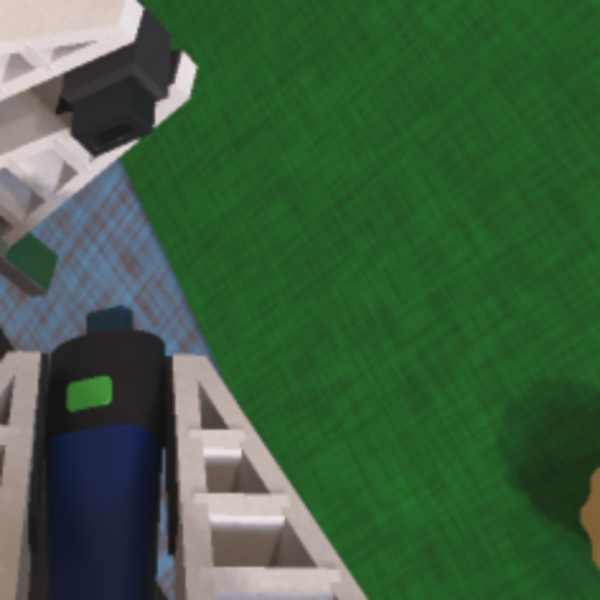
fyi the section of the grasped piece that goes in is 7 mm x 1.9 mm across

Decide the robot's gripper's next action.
Tilt the grasped piece's tail end 2 degrees left, pivoting on its tip. Roll it 13 degrees counterclockwise, as seen from its tail end. Shift the grasped piece 1 mm left and 3 mm farther from the camera. Then push it straight in.
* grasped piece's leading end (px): [107, 312]
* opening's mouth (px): [111, 135]
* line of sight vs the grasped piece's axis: 56 degrees
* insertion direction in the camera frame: [0.06, -0.78, 0.63]
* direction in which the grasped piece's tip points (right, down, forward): [0.01, -0.77, 0.64]
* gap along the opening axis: 35 mm
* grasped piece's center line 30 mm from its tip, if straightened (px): [92, 519]
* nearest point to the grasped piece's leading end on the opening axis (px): [96, 324]
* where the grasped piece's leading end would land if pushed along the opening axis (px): [121, 121]
